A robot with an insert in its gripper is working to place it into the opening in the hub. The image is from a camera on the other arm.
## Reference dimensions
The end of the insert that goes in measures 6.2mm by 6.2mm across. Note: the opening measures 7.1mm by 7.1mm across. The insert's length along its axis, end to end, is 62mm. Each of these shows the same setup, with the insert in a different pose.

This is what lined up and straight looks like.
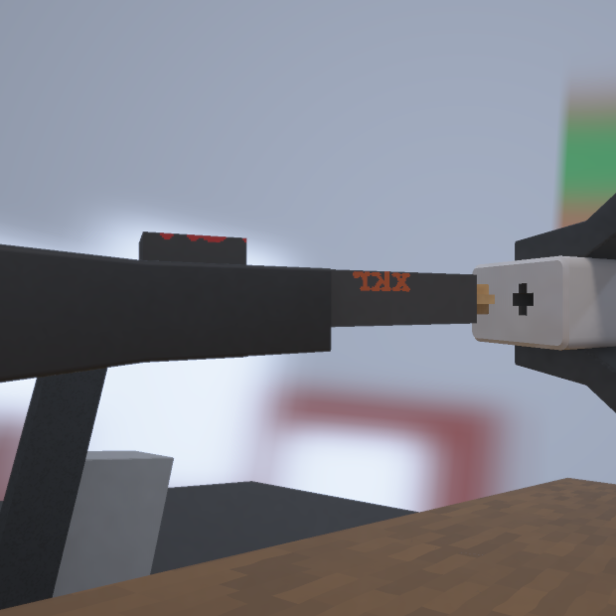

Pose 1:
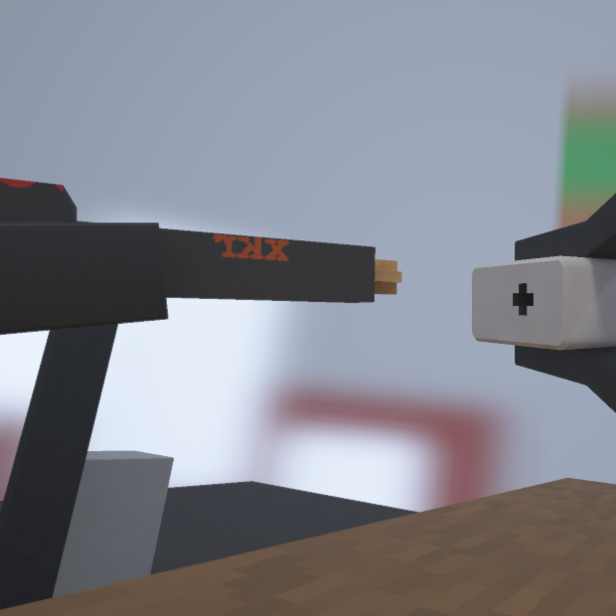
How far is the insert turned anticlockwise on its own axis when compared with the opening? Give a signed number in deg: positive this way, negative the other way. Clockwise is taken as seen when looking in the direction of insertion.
1
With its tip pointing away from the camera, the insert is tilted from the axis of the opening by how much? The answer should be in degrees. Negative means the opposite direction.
-2
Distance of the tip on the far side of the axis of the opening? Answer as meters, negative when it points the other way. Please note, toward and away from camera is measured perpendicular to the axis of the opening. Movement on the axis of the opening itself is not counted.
-0.0005
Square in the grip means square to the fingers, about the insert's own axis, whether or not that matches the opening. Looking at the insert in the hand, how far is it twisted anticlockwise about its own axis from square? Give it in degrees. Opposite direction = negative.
0
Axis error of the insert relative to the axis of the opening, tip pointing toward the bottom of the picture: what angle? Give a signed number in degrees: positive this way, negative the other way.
1

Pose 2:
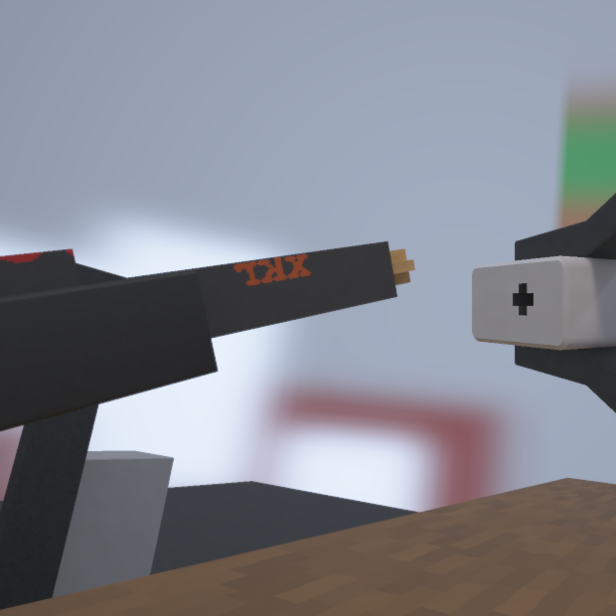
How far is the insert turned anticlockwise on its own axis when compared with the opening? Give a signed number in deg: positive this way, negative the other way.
0
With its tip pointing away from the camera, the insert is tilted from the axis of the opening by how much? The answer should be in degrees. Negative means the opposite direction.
8
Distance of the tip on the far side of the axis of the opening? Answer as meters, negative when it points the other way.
-0.0027
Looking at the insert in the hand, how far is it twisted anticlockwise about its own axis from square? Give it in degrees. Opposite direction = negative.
0
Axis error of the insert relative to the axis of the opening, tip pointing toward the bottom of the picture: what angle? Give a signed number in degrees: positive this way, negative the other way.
-11

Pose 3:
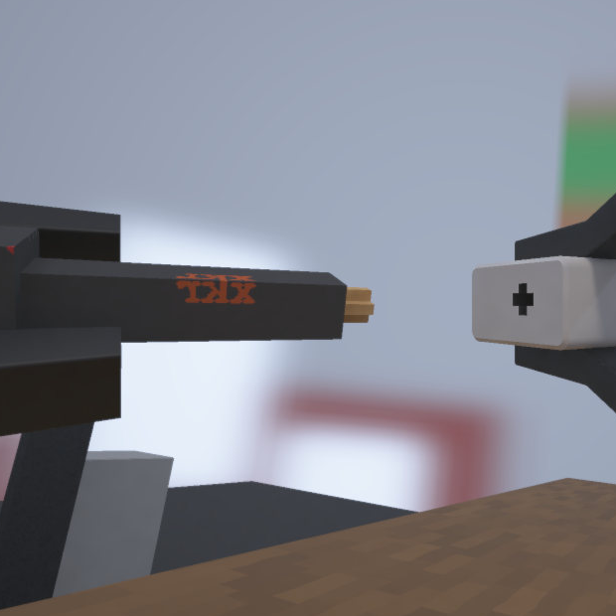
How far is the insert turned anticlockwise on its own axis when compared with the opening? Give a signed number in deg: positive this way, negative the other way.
-15
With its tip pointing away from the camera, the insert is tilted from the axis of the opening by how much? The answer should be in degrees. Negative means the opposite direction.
-2
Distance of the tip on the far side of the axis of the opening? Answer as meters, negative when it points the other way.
0.0014
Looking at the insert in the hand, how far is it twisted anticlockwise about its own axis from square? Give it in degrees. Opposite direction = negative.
25
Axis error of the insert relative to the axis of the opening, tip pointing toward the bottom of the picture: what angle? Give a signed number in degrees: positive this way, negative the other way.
1

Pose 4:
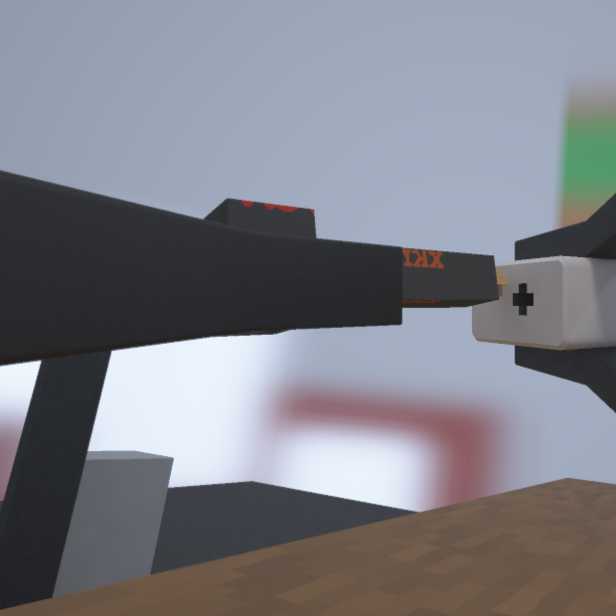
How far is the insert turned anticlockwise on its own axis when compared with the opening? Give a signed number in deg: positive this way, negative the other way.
9
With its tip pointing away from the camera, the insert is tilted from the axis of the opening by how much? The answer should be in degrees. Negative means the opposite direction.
10
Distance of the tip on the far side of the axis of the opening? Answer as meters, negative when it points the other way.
0.0060
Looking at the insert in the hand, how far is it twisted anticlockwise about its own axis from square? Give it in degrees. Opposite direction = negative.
9

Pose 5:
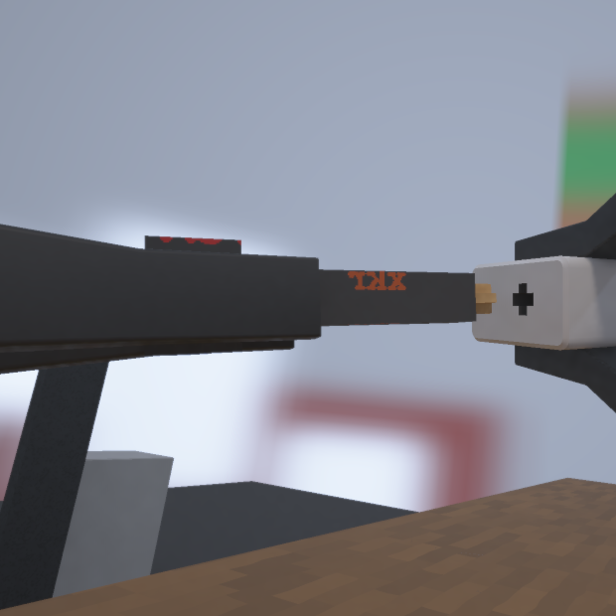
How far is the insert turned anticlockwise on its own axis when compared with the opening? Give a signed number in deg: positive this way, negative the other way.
4
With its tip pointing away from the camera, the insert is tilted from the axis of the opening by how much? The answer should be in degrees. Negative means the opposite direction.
-6
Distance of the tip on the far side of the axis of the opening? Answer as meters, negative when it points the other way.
0.0003
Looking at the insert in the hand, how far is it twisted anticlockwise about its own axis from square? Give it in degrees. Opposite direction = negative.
-5
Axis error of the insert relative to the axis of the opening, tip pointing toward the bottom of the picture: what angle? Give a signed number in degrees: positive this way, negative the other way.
0

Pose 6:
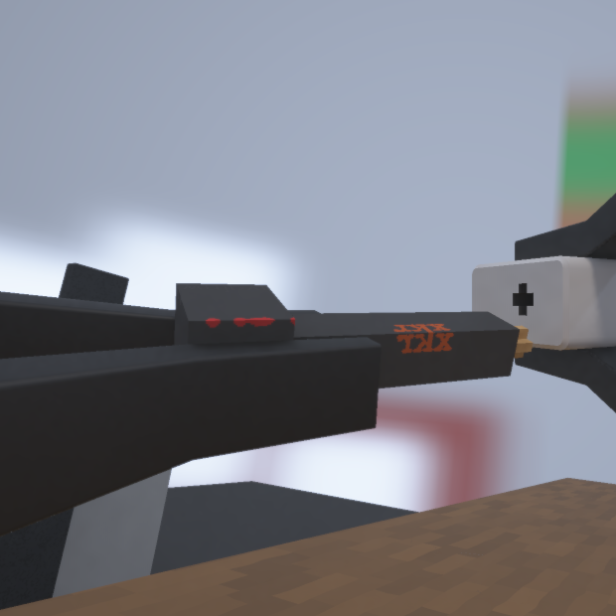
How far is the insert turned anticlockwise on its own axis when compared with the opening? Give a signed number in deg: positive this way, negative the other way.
-17
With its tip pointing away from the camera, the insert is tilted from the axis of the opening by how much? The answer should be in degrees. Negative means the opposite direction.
0
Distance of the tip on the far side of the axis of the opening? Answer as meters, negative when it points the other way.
-0.0062
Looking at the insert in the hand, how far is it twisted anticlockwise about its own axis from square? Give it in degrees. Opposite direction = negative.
-9
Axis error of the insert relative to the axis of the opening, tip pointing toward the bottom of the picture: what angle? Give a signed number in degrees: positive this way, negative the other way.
0

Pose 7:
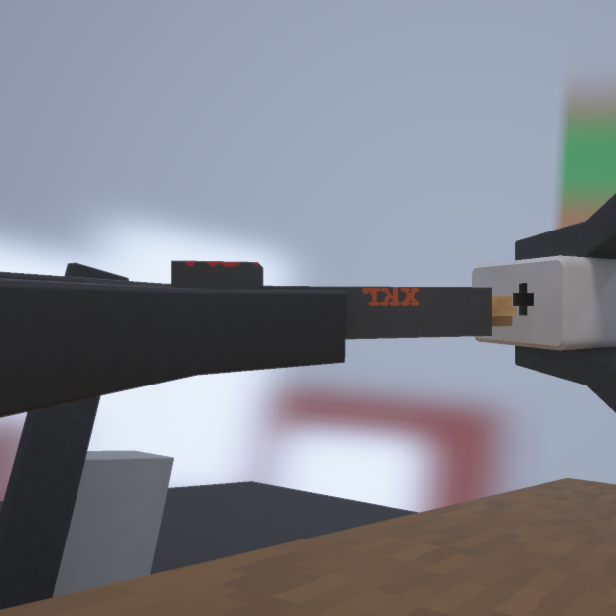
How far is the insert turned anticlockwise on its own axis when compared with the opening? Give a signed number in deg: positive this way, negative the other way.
0
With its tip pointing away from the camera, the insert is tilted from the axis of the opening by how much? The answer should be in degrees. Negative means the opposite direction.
-16
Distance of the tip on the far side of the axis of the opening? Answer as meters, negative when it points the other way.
-0.0025
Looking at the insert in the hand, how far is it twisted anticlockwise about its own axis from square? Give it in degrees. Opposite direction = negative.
3
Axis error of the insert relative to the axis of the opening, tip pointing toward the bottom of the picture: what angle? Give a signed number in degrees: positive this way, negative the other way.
0
